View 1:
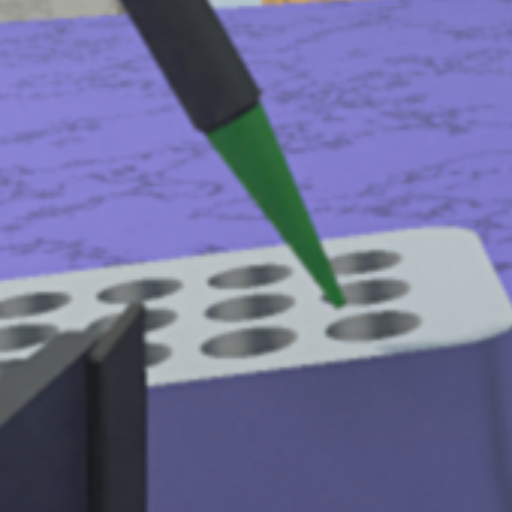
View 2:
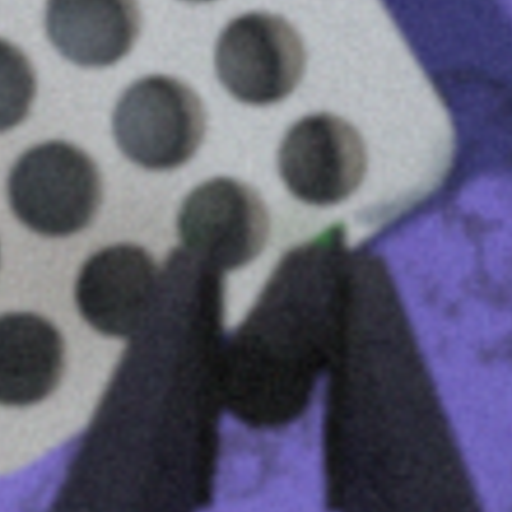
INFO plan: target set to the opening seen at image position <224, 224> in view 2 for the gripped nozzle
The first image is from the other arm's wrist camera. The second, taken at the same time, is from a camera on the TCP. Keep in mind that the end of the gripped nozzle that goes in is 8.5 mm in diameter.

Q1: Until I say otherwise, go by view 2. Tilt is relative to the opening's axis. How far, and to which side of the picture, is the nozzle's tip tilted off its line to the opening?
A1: 20.1° to the right
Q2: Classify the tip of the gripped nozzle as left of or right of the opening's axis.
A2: Right
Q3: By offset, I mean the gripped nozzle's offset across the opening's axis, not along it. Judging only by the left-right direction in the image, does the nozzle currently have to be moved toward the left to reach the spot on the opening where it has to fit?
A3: Yes
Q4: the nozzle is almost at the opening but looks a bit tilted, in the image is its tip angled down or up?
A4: its tip is angled up.
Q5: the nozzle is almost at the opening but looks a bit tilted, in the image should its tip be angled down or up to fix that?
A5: its tip should be angled down.
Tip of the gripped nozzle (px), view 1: (341, 306)
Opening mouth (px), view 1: (249, 342)
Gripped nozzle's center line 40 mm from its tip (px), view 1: (185, 36)
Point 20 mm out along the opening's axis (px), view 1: (228, 199)
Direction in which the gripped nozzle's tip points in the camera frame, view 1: [0.47, 0.85, 0.23]
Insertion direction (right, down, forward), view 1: [0.10, 0.96, 0.27]
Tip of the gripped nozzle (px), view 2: (339, 226)
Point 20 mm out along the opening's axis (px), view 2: (250, 234)
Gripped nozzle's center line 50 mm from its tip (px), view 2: (288, 332)
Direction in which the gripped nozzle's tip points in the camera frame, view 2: [0.15, -0.20, 0.97]
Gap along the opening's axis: 5.7 mm
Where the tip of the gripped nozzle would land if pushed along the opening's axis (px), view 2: (330, 223)
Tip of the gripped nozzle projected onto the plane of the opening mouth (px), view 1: (346, 348)
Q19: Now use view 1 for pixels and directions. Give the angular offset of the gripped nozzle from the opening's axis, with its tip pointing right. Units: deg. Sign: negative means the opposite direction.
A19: 22.1
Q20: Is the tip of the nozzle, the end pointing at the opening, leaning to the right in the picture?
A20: Yes
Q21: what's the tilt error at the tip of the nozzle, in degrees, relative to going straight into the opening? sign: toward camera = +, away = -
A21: +3.4°
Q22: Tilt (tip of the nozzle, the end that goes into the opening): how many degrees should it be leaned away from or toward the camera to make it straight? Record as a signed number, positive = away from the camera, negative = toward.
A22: 3.4°
